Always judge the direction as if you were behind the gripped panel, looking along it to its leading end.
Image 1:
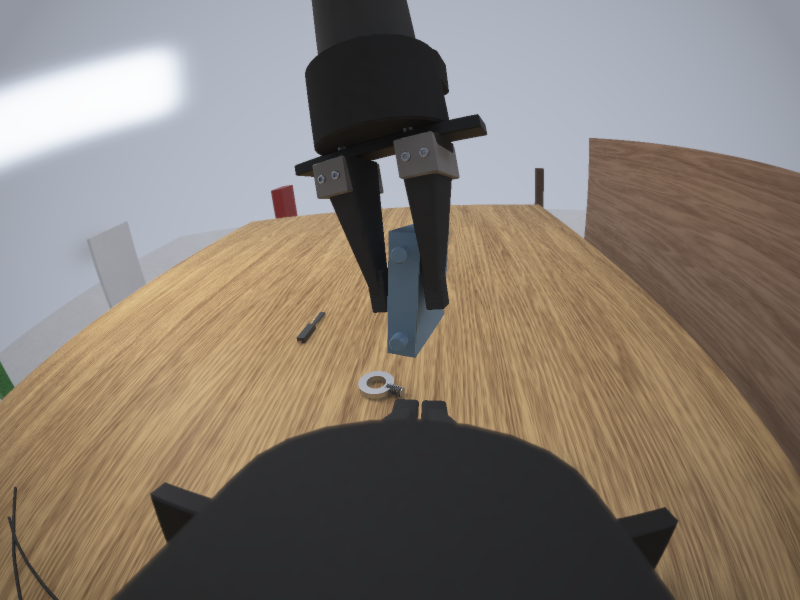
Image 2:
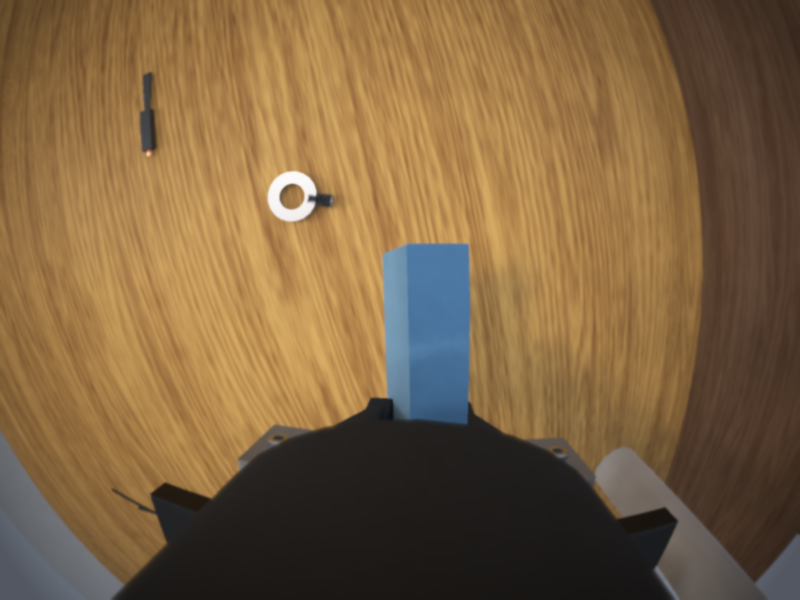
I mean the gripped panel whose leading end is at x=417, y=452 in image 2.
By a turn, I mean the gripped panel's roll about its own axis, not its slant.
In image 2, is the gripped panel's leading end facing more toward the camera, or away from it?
Away
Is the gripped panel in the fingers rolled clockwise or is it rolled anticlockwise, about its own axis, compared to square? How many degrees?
Anticlockwise, 12°
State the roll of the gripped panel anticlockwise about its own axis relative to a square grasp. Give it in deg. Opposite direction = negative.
12
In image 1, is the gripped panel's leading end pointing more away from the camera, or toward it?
Toward
